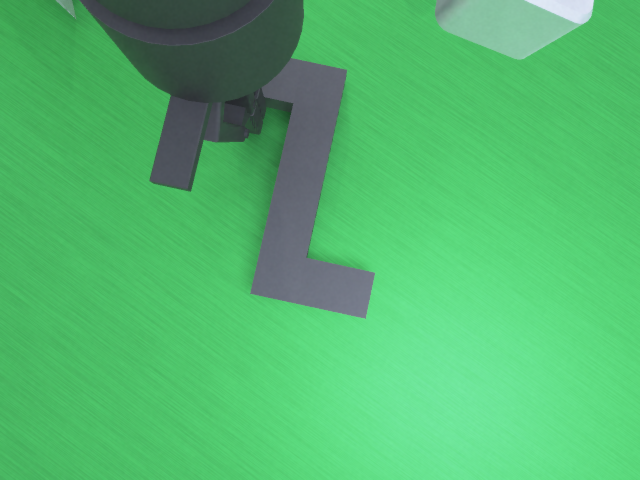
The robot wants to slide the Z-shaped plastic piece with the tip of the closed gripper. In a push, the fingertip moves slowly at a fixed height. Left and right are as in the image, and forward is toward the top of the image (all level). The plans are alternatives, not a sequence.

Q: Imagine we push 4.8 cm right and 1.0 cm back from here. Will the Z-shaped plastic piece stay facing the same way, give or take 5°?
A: No.

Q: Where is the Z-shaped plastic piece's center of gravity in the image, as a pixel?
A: (300, 182)

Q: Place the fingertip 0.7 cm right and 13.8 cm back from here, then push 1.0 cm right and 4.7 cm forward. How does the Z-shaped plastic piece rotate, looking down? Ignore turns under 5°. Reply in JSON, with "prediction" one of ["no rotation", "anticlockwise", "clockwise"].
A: {"prediction": "no rotation"}

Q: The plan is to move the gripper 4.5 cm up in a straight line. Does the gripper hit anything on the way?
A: No

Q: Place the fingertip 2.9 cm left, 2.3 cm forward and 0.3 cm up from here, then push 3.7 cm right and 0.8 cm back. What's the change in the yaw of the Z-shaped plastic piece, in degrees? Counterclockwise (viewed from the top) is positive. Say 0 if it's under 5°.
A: -12

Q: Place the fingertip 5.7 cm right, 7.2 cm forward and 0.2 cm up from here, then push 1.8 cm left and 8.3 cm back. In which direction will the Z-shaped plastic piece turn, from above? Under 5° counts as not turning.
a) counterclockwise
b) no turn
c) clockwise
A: b

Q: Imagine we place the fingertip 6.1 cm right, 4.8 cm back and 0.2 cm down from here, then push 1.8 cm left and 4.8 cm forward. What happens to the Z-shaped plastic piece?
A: It slides, and turns counterclockwise by about 10° (seen from above).

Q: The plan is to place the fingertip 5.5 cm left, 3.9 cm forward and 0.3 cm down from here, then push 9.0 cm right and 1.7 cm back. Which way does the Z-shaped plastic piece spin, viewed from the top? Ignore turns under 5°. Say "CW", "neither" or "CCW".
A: CW

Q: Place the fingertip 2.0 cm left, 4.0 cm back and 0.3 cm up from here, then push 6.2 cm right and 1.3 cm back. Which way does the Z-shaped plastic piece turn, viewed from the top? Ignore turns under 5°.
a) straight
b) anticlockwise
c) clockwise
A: b
